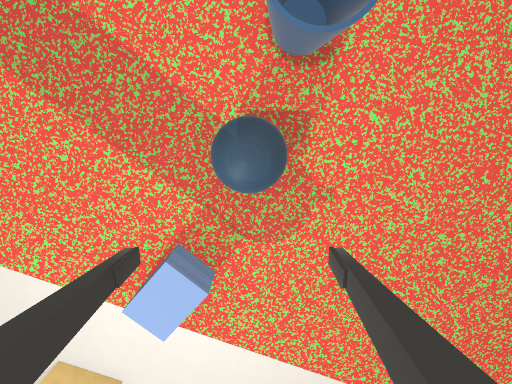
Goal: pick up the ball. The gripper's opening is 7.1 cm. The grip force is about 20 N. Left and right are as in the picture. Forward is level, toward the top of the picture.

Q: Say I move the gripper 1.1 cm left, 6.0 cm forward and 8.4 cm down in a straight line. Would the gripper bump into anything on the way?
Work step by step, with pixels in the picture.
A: Path of the gripper's tip: (233, 255) to (226, 106)
Height above the table: 17.1 cm to 8.7 cm
Nothing is in the way.
Answer: No.
